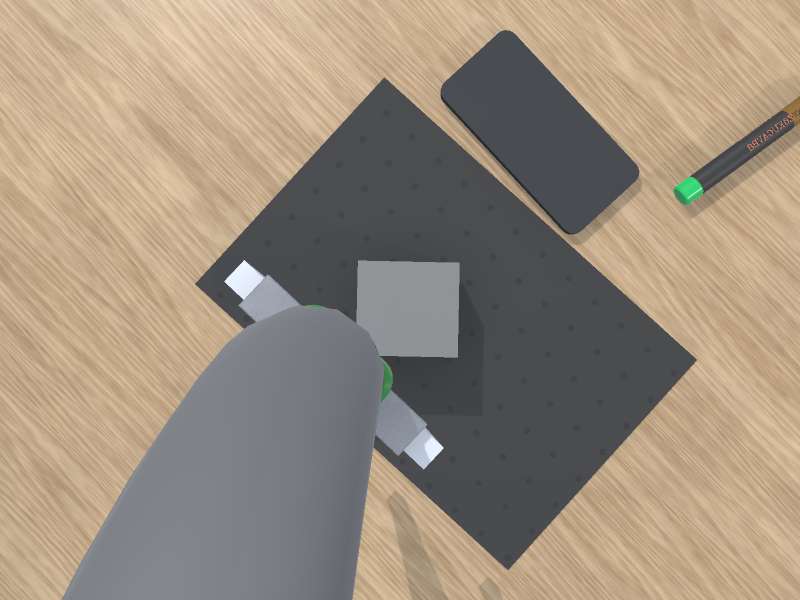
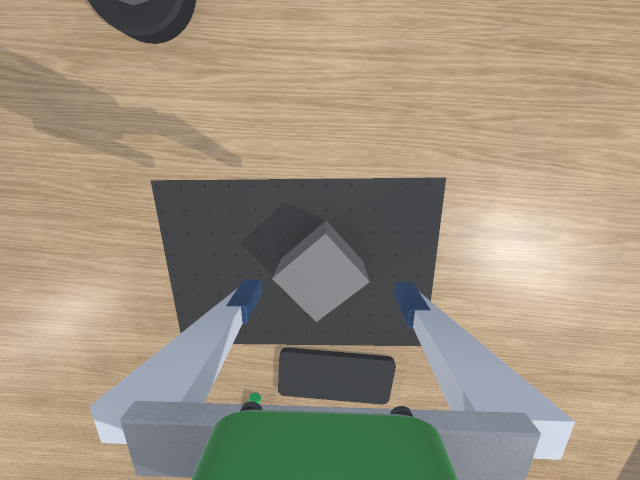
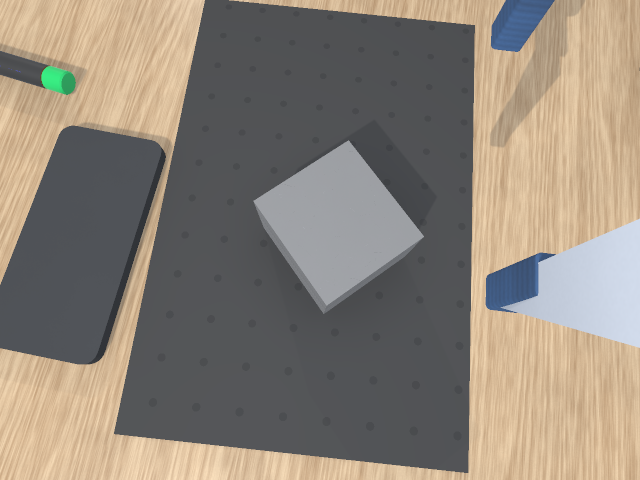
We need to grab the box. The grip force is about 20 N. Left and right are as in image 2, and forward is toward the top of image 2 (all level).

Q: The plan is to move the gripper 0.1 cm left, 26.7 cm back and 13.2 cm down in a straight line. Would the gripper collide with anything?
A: No.
